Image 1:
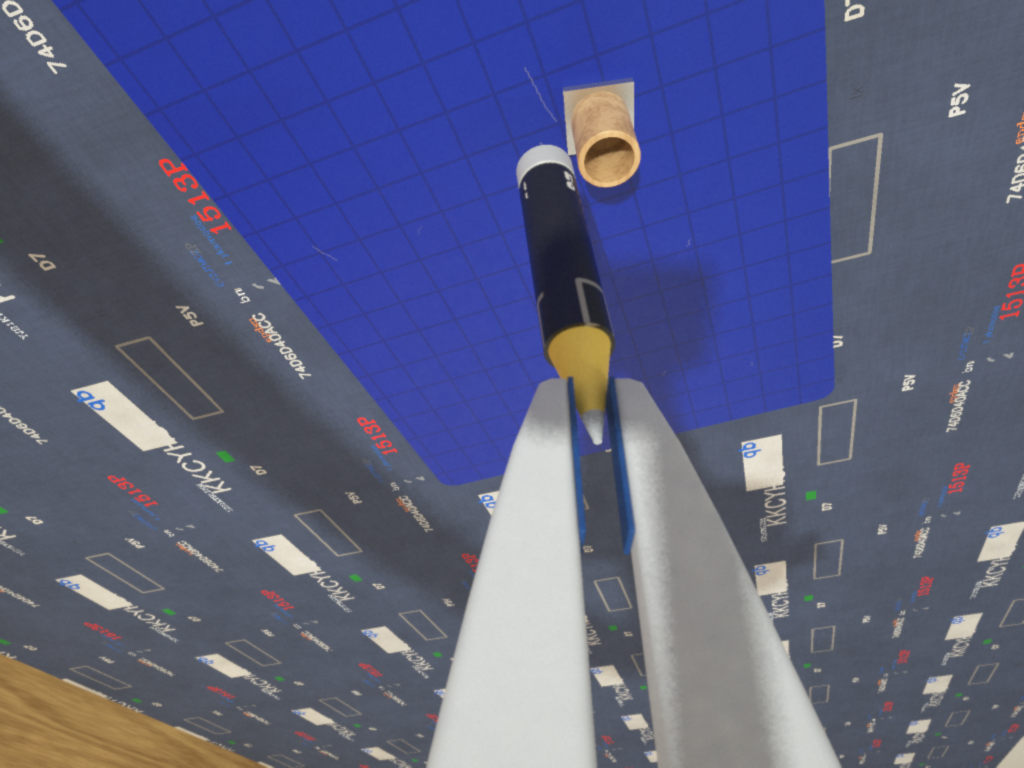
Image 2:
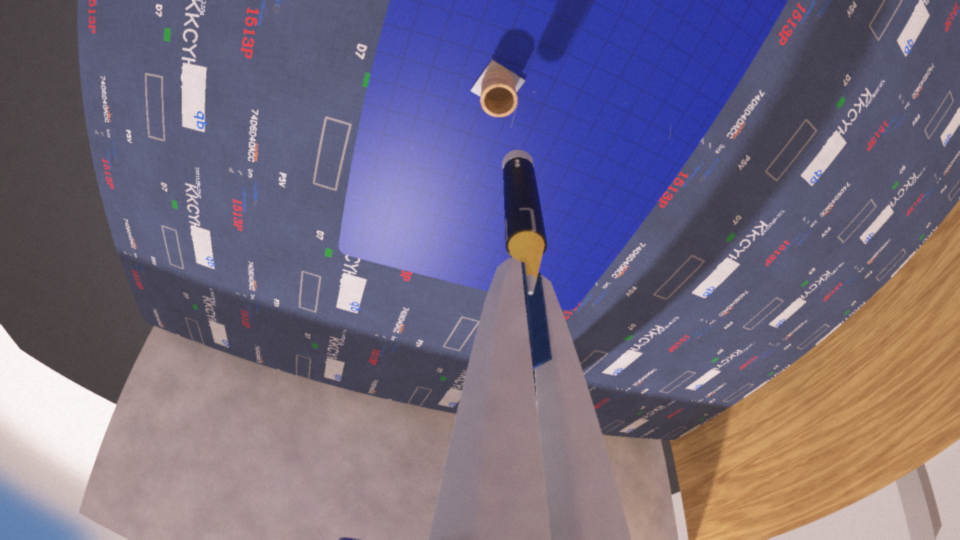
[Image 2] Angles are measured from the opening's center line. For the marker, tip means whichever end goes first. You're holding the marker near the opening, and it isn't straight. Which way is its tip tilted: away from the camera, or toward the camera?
away
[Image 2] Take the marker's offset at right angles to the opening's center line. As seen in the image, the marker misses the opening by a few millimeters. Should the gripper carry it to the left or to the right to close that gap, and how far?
To the left, 6.3 mm
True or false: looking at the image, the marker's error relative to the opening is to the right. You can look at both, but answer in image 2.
True
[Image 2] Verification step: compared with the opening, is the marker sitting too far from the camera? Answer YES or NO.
YES
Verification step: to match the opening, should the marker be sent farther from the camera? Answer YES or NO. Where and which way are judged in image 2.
NO
